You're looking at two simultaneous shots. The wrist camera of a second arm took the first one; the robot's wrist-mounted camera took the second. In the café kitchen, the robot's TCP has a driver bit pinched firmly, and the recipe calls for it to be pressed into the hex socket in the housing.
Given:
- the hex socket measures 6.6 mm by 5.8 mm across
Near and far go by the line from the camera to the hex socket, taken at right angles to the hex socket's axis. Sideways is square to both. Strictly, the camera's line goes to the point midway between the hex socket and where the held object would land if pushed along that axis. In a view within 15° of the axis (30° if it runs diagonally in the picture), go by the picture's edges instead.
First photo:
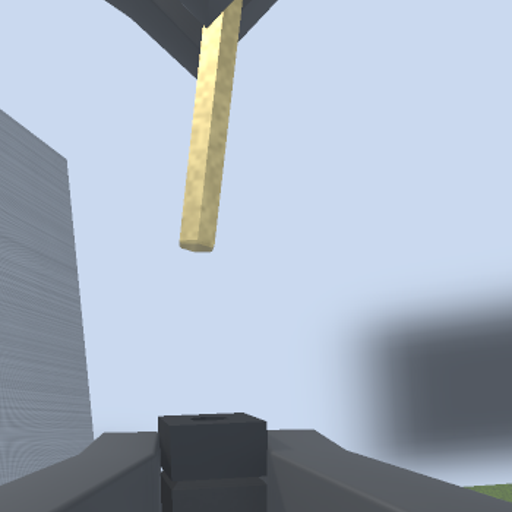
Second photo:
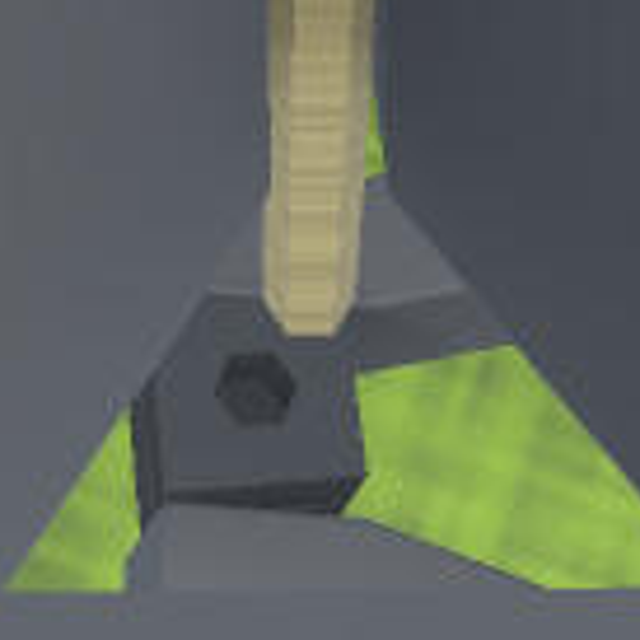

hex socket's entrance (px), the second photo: (256, 389)
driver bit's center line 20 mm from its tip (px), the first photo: (211, 111)
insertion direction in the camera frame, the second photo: [-0.12, 0.46, 0.88]

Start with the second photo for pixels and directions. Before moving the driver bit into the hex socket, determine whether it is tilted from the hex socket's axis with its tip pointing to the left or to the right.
right
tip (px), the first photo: (196, 247)
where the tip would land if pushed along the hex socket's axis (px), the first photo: (200, 419)

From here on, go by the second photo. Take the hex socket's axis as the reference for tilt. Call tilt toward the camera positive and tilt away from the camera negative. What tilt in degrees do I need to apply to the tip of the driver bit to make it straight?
-5°

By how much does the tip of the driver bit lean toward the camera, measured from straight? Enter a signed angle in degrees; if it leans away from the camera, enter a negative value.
5°

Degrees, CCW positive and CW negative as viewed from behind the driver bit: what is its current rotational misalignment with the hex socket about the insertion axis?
-7°

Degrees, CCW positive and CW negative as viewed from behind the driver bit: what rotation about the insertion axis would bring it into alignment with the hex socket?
7°
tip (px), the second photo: (309, 300)
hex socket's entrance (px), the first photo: (209, 418)

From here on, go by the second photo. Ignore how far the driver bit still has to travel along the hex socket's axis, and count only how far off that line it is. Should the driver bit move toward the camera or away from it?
away

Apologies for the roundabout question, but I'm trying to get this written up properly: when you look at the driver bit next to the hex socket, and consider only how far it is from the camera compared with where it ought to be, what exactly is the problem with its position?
It's too close to the camera
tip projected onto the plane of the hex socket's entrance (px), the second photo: (261, 407)
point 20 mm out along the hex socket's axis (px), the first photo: (206, 288)
